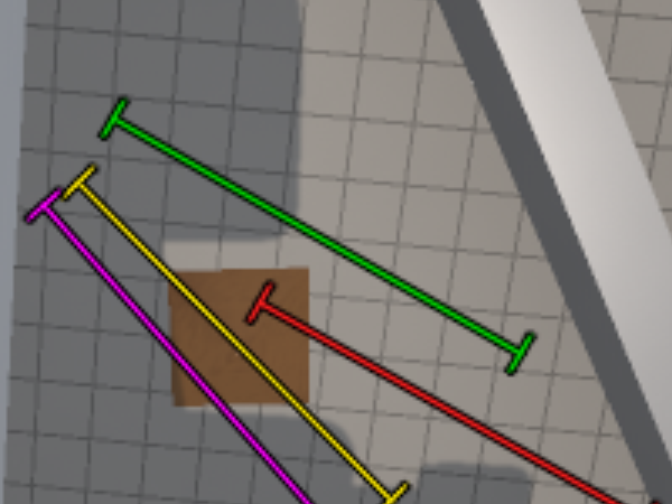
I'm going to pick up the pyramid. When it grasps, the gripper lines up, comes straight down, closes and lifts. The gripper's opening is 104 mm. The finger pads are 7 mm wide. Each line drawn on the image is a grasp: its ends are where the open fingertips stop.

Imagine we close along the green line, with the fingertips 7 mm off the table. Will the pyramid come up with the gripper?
No
